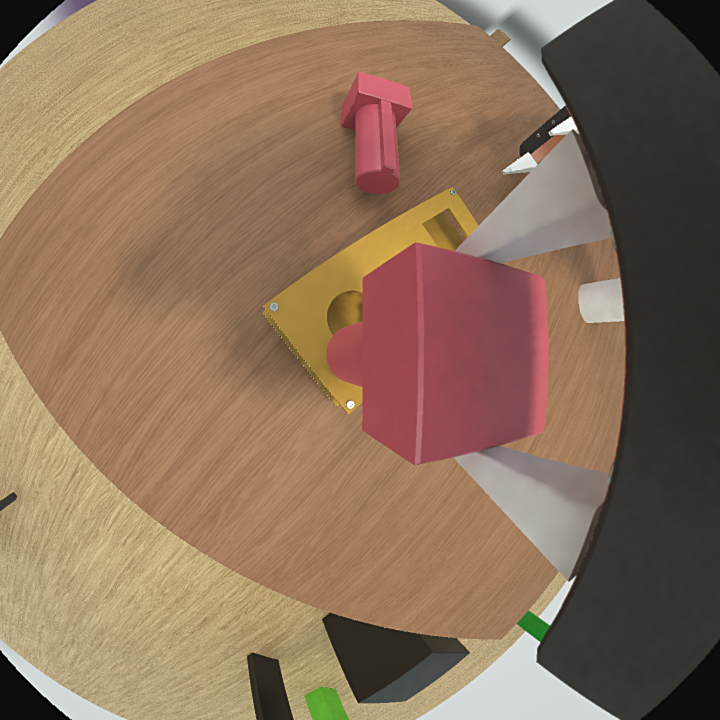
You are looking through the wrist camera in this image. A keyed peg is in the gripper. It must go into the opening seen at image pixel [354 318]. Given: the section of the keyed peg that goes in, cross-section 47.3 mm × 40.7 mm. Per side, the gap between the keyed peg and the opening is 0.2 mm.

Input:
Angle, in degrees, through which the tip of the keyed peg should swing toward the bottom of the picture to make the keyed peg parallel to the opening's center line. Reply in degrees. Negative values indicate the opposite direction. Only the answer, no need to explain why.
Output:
0
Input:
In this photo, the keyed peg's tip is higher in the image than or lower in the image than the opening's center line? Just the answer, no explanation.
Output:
lower
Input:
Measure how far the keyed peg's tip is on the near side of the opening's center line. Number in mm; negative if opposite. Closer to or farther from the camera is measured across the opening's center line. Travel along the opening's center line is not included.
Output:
+7.2
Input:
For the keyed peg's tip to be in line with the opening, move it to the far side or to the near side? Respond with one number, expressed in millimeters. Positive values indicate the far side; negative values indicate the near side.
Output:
+7.2
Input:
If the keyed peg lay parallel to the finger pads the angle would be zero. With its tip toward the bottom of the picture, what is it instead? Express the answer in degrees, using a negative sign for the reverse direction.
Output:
0
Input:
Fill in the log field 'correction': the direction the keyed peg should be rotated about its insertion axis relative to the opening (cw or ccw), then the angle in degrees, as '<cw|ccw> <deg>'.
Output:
ccw 39
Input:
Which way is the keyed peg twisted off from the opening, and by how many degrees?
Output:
Clockwise, 39°
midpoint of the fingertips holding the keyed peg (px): x=446, y=354
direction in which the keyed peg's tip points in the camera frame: [-0.33, -0.01, 0.94]
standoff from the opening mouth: 6.7 mm
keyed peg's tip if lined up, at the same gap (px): x=357, y=317
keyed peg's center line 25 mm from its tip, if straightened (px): x=367, y=354
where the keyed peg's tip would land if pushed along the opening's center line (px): x=351, y=354
